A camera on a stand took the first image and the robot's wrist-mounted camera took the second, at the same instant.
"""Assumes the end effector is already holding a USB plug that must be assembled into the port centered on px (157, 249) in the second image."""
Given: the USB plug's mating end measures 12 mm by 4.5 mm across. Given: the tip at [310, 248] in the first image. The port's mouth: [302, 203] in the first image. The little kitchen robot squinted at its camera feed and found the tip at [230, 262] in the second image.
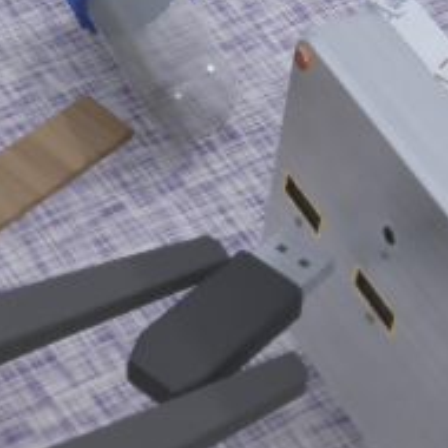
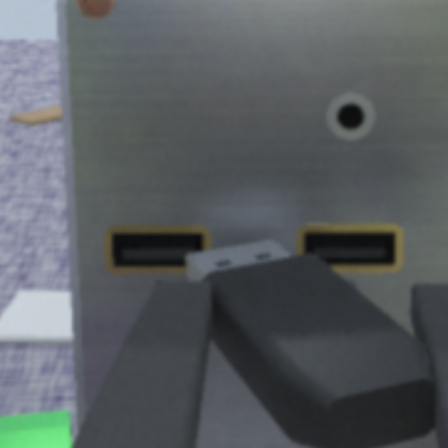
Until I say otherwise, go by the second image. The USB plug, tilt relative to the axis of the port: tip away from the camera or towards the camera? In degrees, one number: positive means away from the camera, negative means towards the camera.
6

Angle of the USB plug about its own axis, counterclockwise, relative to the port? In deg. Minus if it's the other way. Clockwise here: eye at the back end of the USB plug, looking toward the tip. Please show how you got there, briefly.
Across its tip, its midline runs from [186, 270] to [274, 254]
Matched to the port, that would run from [186, 268] to [274, 256]
So it's rolled about 3° counterclockwise
Answer: 3

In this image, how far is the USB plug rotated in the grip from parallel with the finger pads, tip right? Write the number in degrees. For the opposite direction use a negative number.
-20

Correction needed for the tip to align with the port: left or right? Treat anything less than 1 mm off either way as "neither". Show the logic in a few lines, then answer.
Tip at [230, 262], port at [157, 249]
Gap along the axis ≈ 4.4 mm
Pushed straight in, it lands at [232, 251]
Its miss has a component of 73.0 px right
Scale that way ≈ 7.49 px/mm
Offset = 73.0 / 7.49 = 9.7 mm
Answer: left

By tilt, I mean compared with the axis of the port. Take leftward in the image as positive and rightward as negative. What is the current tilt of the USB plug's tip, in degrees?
20°
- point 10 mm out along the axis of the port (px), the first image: [258, 219]
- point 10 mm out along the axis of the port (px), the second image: [149, 276]
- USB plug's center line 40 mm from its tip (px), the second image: [354, 388]
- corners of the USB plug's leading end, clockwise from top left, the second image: [185, 254], [273, 238], [275, 270], [187, 287]
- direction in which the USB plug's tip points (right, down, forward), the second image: [-0.35, -0.20, 0.91]
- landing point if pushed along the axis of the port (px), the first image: [329, 241]

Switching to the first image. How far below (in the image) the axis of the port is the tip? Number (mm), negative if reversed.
8.3

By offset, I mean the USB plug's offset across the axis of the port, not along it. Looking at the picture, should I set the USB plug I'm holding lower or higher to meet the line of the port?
higher
